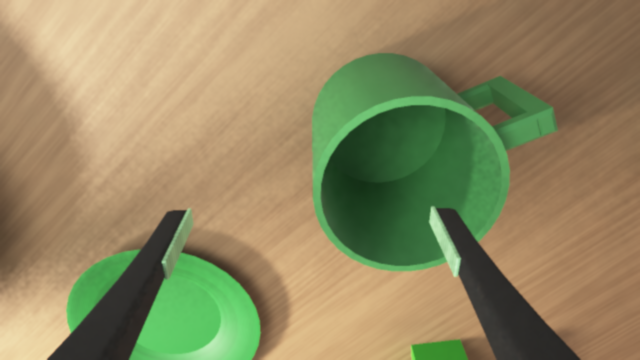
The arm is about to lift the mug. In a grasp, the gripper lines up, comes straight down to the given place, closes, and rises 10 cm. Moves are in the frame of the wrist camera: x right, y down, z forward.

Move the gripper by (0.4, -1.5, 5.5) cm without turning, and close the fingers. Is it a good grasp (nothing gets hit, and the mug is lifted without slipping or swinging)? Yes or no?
Yes

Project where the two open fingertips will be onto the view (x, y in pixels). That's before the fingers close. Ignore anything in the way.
(234, 173) and (408, 172)

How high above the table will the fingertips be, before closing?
8.5 cm
